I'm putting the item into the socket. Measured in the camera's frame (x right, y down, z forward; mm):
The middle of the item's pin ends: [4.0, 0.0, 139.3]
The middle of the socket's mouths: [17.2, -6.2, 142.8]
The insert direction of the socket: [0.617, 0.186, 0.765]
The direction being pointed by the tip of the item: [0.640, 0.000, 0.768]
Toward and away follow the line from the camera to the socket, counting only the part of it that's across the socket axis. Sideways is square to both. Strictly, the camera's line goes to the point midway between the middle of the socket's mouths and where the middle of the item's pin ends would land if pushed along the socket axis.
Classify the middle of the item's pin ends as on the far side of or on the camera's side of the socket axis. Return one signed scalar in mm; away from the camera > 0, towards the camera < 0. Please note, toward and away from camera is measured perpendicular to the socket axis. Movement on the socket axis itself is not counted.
5.3
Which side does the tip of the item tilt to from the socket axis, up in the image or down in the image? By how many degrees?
up, 11 degrees
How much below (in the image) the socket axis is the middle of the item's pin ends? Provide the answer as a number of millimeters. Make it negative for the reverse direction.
10.1
